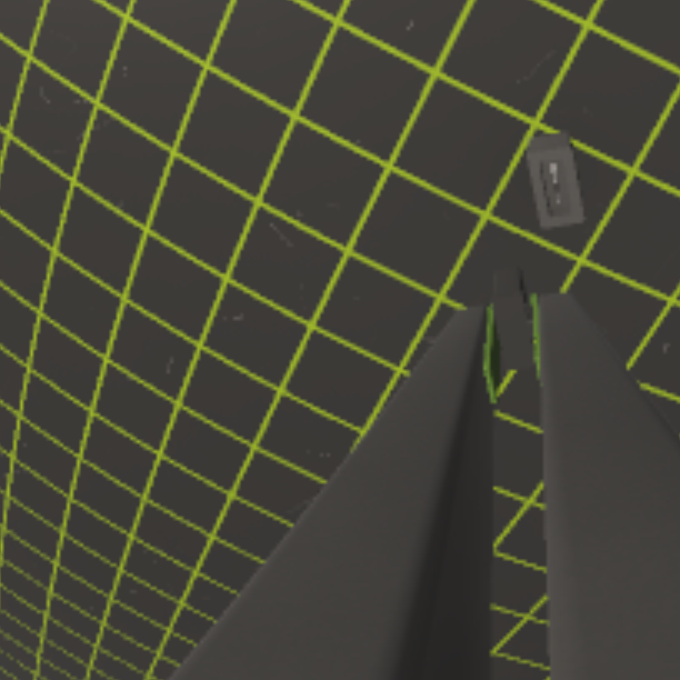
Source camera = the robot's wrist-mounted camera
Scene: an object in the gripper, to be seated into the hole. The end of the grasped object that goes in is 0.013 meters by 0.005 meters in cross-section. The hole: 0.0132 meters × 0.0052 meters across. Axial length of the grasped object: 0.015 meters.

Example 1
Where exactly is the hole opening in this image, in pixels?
(556, 188)

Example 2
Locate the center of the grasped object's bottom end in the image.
(513, 298)

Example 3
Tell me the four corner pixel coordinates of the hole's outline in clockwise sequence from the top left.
(538, 162), (562, 158), (573, 214), (549, 218)

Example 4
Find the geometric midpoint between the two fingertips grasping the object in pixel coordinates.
(516, 313)

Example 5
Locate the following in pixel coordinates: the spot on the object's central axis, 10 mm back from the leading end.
(513, 321)

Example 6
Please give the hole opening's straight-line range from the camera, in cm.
16.7 cm

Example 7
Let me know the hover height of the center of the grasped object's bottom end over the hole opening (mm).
28.2 mm

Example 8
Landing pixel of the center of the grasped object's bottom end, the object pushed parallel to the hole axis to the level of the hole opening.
(519, 240)

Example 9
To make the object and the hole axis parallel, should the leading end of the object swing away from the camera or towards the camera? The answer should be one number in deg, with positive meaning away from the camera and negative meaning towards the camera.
-3.4

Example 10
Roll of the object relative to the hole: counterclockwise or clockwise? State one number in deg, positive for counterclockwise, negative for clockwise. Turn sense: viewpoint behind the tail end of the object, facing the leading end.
-0.1

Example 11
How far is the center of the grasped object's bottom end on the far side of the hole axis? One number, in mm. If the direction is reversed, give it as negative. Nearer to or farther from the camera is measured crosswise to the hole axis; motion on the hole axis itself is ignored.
12.9

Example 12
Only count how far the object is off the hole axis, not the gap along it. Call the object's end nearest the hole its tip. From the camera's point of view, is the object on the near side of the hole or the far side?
The far side.

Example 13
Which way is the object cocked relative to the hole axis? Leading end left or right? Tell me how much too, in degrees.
Left, 3.2°

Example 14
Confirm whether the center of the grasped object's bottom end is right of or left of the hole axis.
Left

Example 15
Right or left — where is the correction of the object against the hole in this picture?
Right

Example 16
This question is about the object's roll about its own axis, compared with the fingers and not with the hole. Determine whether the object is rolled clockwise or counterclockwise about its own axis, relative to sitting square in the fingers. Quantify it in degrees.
0.0°
